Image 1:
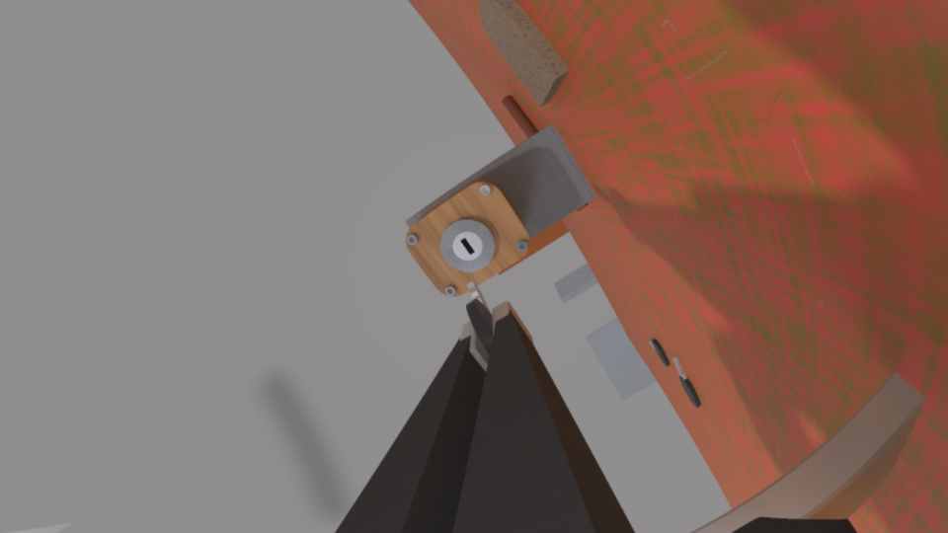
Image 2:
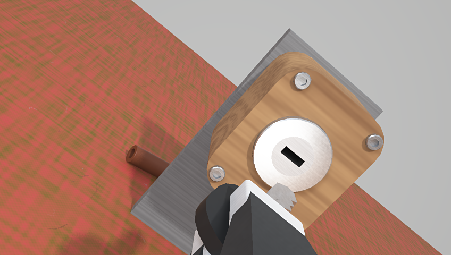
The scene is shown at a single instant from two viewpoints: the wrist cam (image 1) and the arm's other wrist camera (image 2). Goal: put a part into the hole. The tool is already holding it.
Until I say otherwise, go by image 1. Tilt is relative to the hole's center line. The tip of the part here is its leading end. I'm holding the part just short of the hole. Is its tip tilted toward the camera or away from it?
Toward the camera.
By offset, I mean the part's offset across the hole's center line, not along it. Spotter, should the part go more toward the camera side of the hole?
Yes
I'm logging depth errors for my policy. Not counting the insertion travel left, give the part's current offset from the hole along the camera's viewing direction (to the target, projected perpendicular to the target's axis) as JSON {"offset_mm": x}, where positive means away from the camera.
{"offset_mm": 4.3}
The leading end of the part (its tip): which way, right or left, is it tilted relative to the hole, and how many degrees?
Left, 18°
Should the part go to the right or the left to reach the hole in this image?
The left
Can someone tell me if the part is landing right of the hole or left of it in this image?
It's landing right of it.
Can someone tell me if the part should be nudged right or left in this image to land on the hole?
It should be nudged left.
